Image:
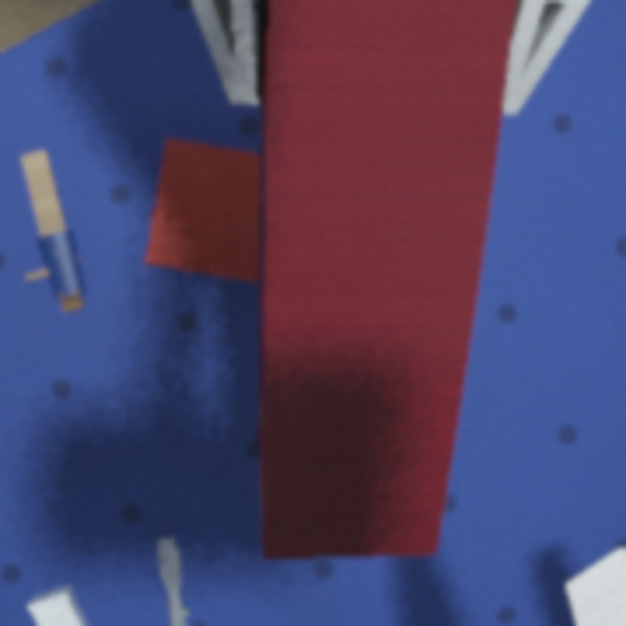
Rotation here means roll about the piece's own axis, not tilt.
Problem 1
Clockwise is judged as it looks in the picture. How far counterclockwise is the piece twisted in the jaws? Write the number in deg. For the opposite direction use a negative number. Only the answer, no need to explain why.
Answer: 4
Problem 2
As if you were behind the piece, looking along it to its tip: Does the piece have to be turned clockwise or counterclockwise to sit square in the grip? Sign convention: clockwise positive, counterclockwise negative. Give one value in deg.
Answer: 4
